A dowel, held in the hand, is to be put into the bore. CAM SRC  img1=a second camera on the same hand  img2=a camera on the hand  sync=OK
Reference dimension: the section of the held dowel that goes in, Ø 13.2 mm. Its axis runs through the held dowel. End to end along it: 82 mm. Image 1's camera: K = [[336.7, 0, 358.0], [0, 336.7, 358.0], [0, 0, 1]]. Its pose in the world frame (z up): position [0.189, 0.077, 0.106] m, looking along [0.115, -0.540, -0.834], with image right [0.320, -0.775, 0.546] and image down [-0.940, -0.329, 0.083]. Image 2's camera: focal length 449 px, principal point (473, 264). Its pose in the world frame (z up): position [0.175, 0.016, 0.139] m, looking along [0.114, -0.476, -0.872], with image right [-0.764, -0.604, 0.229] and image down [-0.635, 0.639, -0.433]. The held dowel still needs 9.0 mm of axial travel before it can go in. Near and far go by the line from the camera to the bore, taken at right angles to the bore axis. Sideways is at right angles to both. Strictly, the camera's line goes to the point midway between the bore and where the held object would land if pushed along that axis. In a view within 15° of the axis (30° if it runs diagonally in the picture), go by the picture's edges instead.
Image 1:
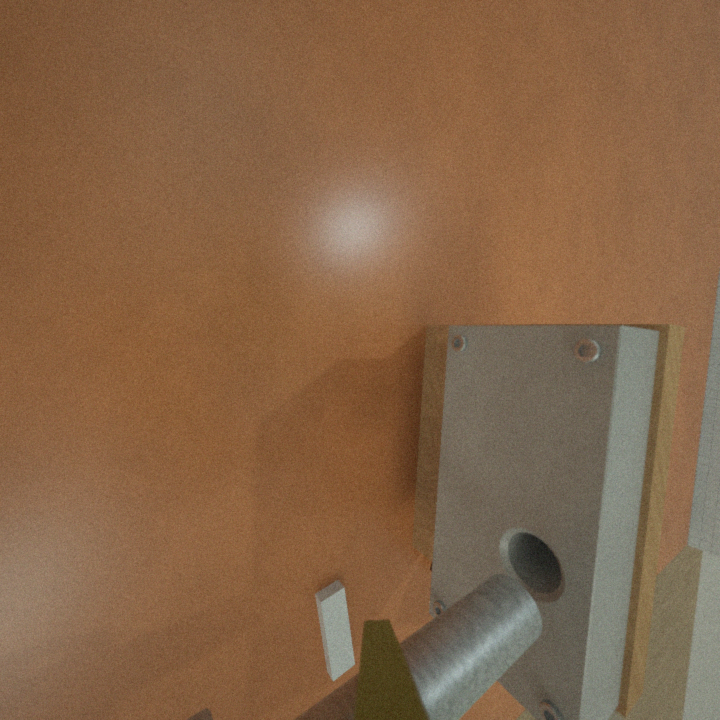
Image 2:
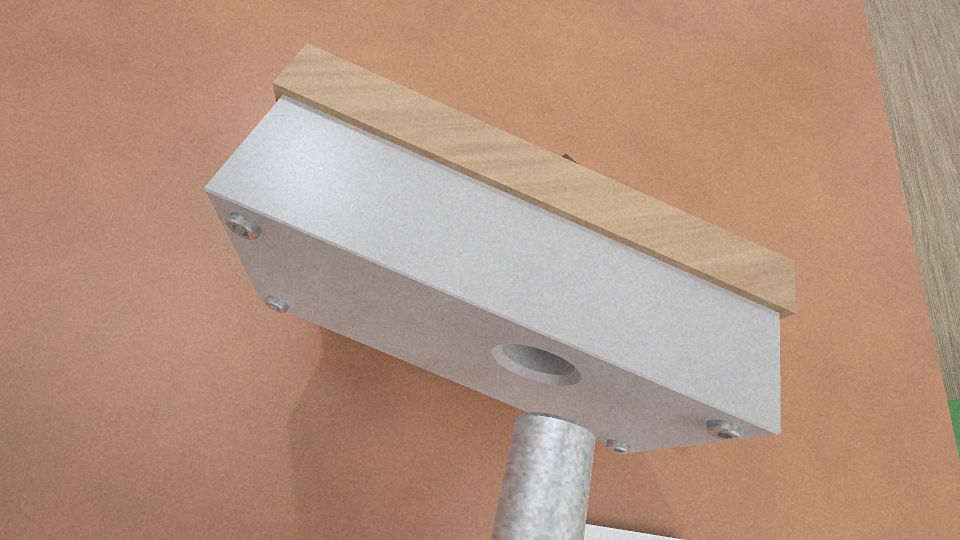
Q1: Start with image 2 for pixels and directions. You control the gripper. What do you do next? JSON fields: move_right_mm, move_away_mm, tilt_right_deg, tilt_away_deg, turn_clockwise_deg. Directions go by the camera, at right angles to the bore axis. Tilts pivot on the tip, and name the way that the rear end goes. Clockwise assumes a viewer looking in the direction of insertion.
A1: {"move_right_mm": -5.7, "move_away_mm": 0.4, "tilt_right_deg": -4, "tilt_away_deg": 1, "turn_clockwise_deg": 0}
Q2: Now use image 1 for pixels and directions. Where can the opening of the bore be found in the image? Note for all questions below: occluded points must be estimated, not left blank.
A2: (529, 563)
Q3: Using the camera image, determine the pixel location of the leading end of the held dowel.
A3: (514, 604)
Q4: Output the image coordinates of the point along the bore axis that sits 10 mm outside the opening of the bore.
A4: (505, 578)
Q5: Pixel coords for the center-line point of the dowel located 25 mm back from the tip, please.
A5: (439, 668)
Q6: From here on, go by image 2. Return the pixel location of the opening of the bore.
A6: (535, 365)
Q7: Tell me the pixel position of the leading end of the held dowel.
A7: (555, 424)
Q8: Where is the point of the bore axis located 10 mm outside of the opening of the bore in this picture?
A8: (520, 420)
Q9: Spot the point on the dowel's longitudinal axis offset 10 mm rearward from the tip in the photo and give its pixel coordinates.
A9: (544, 489)
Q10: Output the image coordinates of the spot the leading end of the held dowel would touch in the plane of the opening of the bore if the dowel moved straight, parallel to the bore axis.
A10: (567, 374)
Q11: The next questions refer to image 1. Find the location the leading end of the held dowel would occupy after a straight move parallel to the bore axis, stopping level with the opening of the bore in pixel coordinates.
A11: (536, 590)
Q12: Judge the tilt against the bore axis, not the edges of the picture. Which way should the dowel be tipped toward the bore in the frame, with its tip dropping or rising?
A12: dropping
